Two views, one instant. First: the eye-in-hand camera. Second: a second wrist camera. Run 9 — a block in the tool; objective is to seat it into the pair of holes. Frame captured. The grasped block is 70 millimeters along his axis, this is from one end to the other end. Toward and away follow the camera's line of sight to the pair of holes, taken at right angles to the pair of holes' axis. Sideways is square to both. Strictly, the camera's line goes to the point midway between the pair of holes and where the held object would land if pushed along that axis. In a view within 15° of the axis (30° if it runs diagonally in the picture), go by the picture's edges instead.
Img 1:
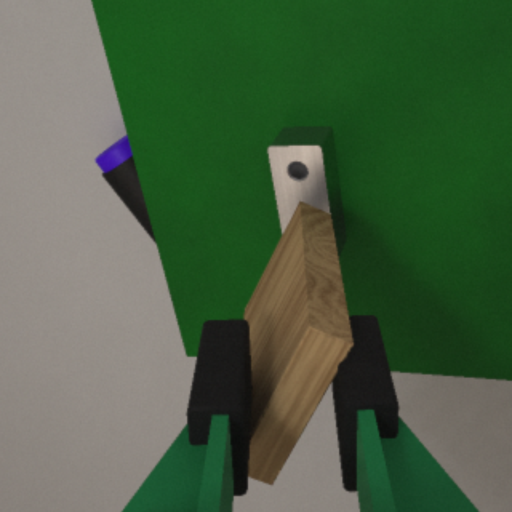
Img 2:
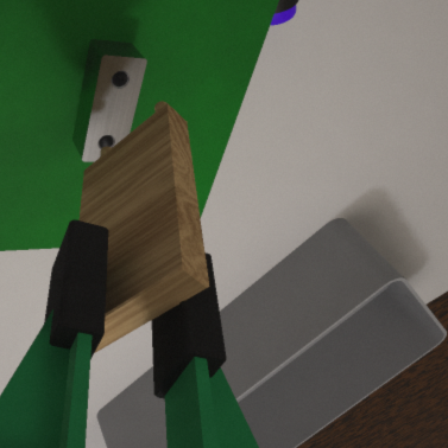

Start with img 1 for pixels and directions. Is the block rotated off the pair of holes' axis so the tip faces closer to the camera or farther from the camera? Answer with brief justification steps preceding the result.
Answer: Tip at (286, 248)
50 mm back along its center line: (288, 350)
If it were straight, that would be at (217, 375)
The difference has a component of 46.1 px closer to the camera
At about 3.52 px/mm, that's 46.1 / 3.52 = 13.1 mm
Its back end leans asin(13.1 / 50) = 15° that way, so its tip points farther from the camera
Final answer: farther

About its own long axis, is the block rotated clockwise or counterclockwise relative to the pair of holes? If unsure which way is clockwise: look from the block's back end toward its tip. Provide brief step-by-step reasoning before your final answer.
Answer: Across its tip, its midline runs from (279, 245) to (293, 251)
Matched to the pair of holes, that would run from (278, 249) to (293, 247)
So it's rolled about 32° clockwise
Final answer: clockwise

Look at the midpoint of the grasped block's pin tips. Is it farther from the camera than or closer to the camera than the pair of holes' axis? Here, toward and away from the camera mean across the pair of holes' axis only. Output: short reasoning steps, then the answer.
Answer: Img 1: tip at (286, 248), pair of holes at (303, 208)
Img 2: tip at (133, 129), pair of holes at (113, 112)
Let g be the gap along the axis, d the offset away from img 1's camera, and s the offset to the right in img 1
s ≈ 1.1 mm
In img 1 it looks 11.4 mm out along the axis: 0.55 g + 0.84 d = 11.4
In img 2 it looks 7.5 mm out along the axis: 0.55 g - 0.24 d - 0.8 s = 7.5
Solving: g = 16.5 mm, d = 2.8 mm
Final answer: farther

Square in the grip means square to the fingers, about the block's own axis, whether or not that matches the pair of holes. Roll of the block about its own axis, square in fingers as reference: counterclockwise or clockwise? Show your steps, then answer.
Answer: Across its tip, its midline runs from (279, 245) to (293, 251)
Square in the fingers, that would run from (278, 248) to (293, 248)
So it's rolled about 27° clockwise
Final answer: clockwise
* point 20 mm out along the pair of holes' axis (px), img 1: (282, 245)
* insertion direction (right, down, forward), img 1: [0.26, -0.50, 0.82]
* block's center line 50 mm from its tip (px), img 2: (134, 246)
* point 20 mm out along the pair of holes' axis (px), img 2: (133, 143)
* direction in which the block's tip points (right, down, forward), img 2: [0.00, -0.67, 0.74]
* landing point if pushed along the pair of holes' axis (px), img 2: (116, 104)
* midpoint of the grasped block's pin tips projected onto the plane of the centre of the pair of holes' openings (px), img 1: (302, 217)
